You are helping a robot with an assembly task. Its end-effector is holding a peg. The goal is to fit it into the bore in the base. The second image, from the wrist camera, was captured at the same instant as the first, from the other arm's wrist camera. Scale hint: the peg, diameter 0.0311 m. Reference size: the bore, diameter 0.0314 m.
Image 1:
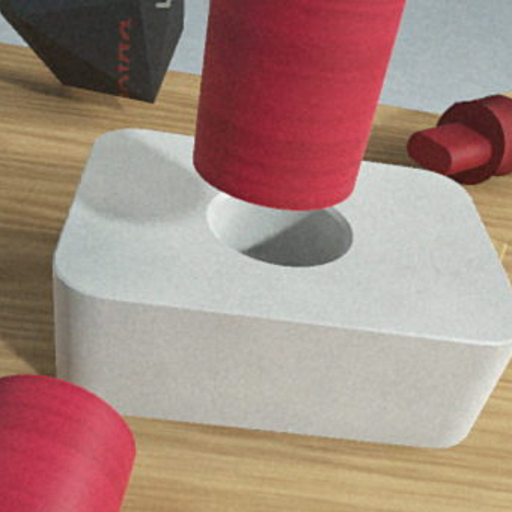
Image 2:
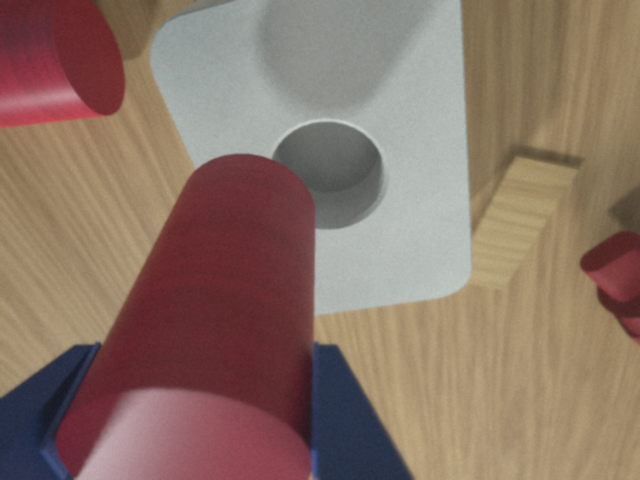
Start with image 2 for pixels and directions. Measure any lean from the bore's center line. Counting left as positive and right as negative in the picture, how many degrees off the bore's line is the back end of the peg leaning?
-2°
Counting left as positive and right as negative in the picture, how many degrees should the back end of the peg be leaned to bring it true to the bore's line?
2°
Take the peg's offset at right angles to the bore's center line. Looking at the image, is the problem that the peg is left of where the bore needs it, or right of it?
It's left of it.
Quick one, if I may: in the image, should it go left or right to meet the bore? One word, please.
right
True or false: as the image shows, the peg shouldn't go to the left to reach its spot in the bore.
True
